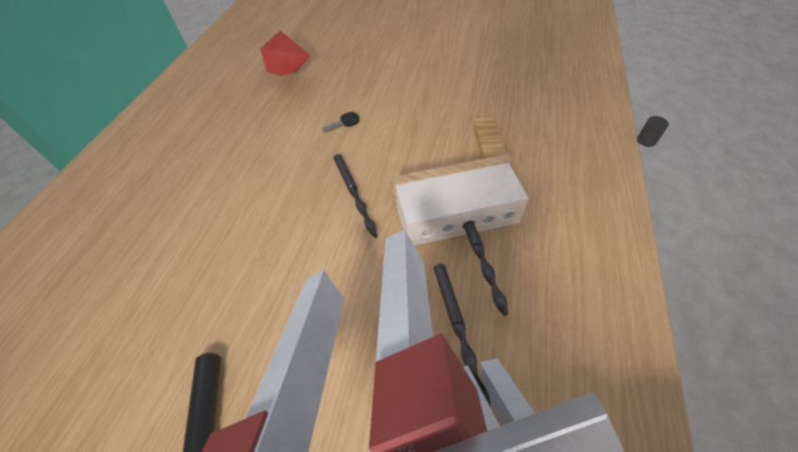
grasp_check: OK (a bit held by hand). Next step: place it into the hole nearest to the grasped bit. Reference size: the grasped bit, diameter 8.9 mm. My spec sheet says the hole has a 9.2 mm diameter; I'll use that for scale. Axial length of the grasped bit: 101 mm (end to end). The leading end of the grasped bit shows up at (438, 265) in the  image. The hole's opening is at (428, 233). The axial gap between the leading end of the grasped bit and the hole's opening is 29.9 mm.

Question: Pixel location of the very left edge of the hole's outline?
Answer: (422, 235)
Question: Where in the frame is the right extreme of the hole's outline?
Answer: (433, 231)
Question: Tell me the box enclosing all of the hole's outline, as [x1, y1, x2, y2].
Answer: [422, 229, 433, 236]
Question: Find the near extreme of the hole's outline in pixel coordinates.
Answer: (427, 230)
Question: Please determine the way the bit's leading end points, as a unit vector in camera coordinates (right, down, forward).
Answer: [-0.22, -0.79, 0.58]
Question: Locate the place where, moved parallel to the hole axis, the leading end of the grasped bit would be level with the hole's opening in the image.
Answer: (428, 233)
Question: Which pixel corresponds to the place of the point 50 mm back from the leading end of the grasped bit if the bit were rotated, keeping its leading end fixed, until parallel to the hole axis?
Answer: (460, 330)
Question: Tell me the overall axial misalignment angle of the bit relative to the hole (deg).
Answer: 0°
